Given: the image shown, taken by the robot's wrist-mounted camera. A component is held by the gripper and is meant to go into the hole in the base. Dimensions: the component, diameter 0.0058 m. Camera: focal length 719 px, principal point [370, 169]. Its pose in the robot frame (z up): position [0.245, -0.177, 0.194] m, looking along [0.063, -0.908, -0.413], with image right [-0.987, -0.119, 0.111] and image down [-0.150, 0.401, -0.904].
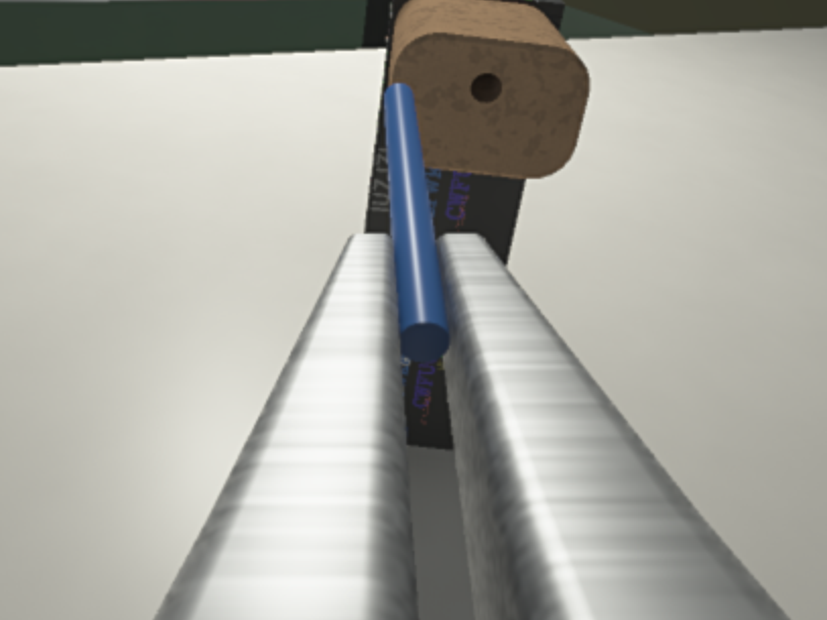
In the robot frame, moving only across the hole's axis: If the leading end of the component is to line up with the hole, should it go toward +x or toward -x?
-x
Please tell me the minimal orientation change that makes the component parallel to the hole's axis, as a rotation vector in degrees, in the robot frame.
[4, 0, -3]
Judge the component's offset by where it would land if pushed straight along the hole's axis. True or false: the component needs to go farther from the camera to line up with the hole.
True
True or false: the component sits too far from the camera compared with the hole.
False
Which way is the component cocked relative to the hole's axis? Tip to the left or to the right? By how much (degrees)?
Left, 1.7°
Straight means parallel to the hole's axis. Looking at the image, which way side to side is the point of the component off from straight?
Left
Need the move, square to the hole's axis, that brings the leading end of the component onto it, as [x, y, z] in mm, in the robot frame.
[-19.0, -1.5, -1.2]
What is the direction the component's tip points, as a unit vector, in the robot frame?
[0.13, -0.99, 0.06]
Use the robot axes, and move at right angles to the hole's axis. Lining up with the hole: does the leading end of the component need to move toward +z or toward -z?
-z
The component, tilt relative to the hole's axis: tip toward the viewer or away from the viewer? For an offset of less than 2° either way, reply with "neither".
Toward
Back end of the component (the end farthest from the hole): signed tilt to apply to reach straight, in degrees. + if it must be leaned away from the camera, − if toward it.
-4.3°
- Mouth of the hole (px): [486, 88]
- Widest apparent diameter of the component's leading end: 30 px
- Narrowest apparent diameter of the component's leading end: 27 px
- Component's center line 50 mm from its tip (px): [413, 242]
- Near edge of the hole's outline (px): [484, 73]
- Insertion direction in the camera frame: [0.04, -0.41, 0.91]
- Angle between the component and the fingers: 3.4°
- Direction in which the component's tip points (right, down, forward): [-0.01, -0.47, 0.88]
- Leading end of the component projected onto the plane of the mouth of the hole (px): [399, 72]
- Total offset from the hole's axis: 19 mm
